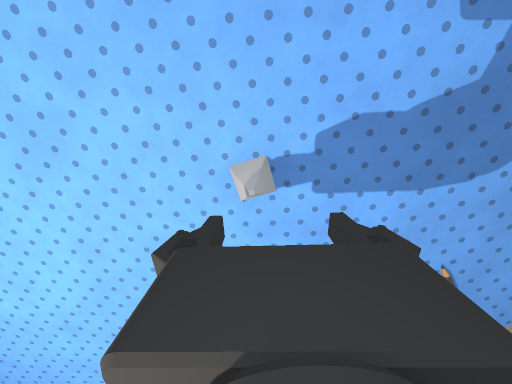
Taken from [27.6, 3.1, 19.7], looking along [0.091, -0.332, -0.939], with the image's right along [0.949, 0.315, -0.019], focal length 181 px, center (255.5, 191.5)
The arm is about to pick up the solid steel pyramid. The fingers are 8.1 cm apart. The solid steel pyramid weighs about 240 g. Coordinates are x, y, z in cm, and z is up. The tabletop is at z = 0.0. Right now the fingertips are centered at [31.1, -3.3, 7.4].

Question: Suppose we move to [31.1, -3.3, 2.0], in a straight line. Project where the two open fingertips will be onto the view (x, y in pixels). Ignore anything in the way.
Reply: [233, 200] and [310, 197]

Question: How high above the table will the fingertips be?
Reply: 2.0 cm

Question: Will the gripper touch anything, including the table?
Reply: No
